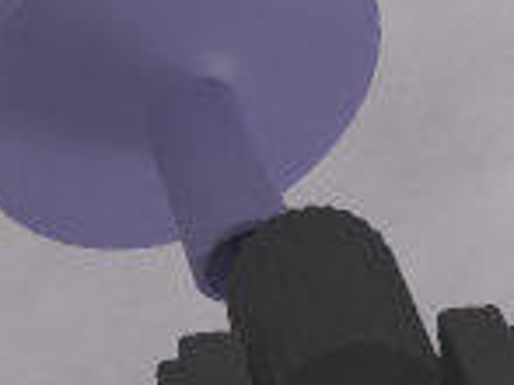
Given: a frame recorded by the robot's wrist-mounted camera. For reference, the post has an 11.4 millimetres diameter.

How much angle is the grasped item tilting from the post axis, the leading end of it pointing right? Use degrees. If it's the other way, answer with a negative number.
4.2
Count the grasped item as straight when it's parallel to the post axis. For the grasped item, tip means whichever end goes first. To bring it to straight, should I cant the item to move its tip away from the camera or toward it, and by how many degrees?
Tip toward the camera, 24.6°
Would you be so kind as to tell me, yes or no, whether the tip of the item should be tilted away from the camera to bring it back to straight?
No
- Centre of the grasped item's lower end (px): (313, 292)
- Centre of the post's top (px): (248, 262)
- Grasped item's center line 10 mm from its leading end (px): (334, 360)
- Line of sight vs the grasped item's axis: 32.6°
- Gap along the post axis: 0.57 cm
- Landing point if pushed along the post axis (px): (292, 241)
